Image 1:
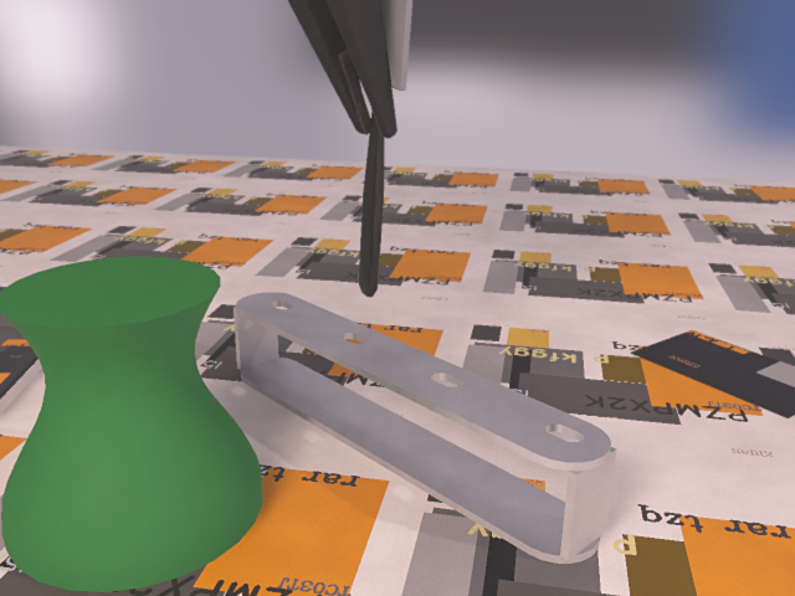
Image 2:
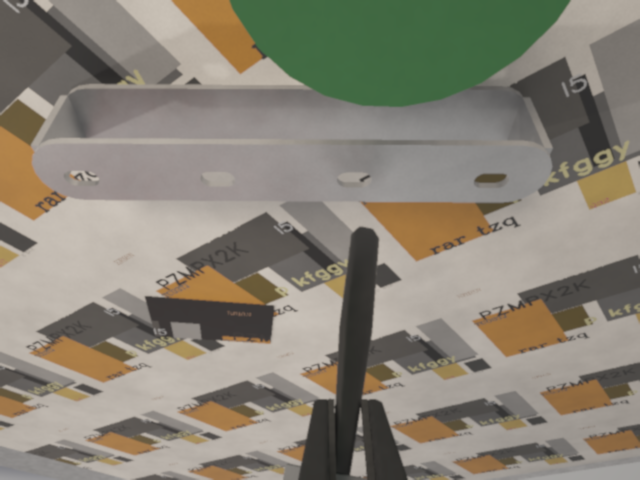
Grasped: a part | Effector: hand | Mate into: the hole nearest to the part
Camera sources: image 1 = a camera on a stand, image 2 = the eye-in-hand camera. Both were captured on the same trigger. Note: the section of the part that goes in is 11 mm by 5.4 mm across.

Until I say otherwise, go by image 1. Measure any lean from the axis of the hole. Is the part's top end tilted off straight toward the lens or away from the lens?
Toward the lens, 7 degrees.

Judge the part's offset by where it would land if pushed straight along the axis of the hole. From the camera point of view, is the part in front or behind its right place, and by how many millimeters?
Behind, 11 mm

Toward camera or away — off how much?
11 mm away from the camera.

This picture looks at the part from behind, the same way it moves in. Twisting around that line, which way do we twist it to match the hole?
Counterclockwise.

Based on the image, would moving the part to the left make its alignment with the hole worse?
No

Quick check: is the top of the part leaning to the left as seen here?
No.

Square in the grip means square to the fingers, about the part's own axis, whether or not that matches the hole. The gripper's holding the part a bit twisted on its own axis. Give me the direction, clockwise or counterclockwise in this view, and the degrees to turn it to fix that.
Counterclockwise, 8°
